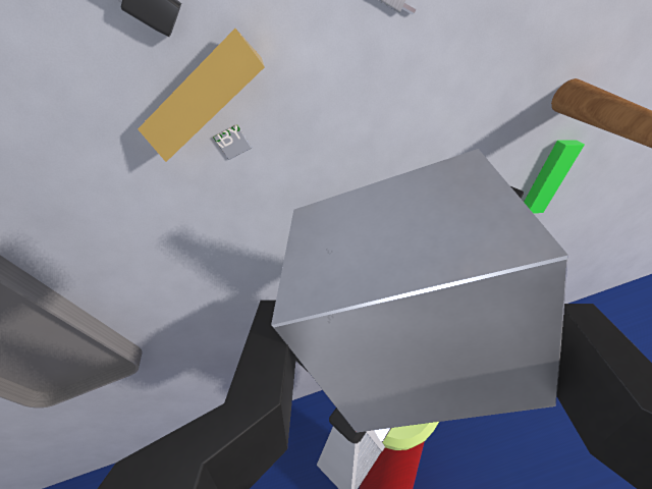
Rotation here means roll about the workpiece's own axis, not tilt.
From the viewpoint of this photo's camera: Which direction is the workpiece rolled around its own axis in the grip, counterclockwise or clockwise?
Counterclockwise
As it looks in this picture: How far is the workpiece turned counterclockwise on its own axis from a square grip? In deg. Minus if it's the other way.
22
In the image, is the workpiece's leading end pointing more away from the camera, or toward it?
Away
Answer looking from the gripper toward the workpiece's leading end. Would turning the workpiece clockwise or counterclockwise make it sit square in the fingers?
Clockwise
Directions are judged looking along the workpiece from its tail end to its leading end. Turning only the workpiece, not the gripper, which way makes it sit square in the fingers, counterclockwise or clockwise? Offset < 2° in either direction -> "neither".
Clockwise
